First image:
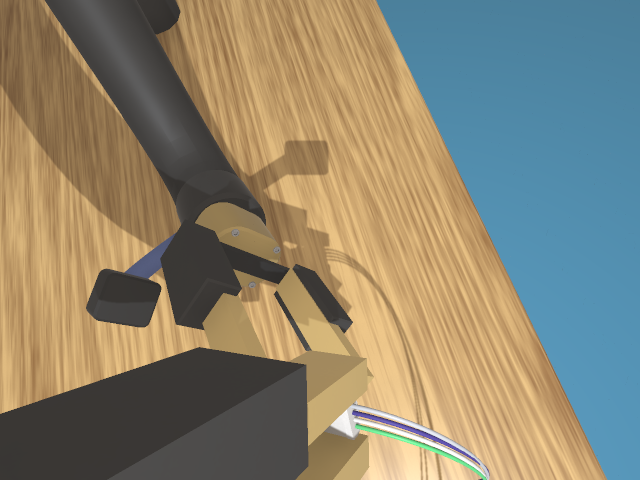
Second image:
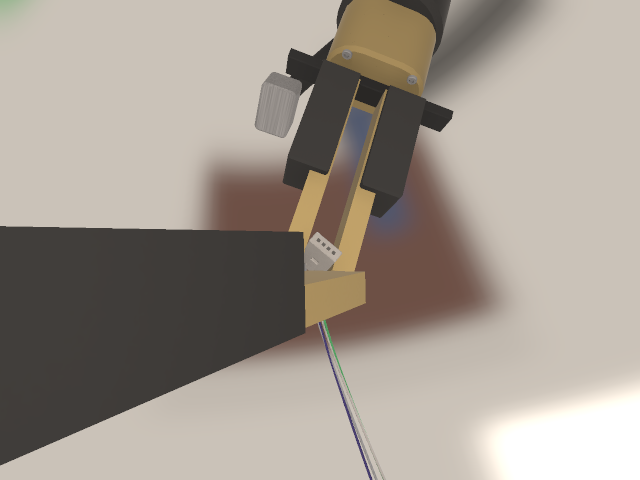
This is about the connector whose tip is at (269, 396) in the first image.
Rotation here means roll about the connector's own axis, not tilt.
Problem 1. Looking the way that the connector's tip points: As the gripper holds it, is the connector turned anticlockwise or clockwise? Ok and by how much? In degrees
22.0° anticlockwise

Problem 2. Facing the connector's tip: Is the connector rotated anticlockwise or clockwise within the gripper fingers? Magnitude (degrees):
22.0° clockwise

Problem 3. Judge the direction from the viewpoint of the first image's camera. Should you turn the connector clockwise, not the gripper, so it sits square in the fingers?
Yes

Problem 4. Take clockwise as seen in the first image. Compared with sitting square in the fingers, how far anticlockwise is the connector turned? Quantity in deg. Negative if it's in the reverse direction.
22.0
